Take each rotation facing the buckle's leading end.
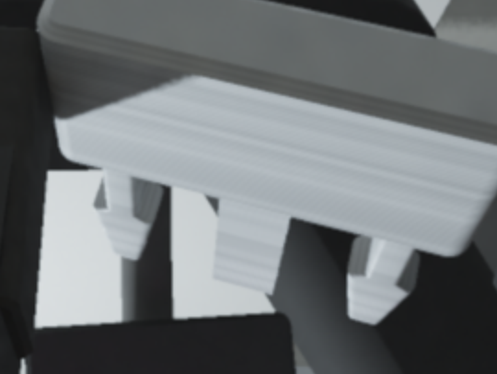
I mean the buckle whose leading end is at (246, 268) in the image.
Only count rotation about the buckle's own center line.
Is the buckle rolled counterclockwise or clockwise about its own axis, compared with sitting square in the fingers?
Counterclockwise
